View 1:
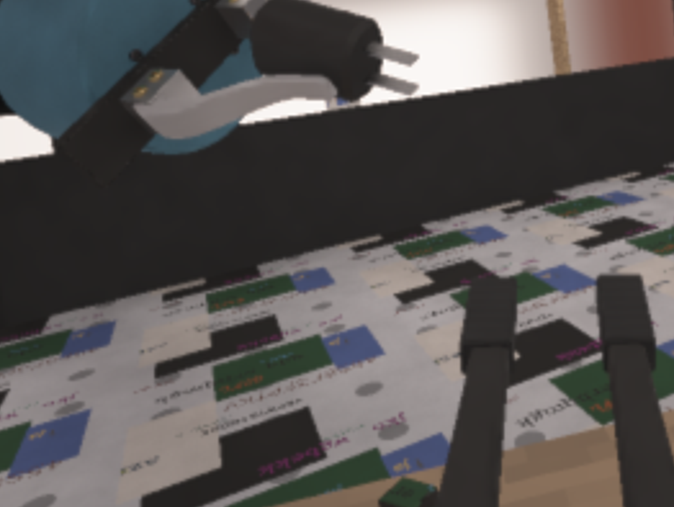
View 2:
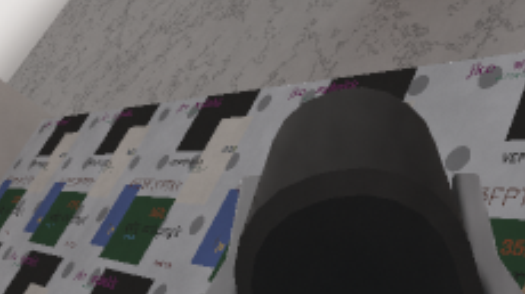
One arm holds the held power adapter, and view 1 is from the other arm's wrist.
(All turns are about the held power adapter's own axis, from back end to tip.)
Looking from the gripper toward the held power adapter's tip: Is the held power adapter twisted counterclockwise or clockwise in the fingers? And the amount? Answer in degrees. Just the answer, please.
15° counterclockwise
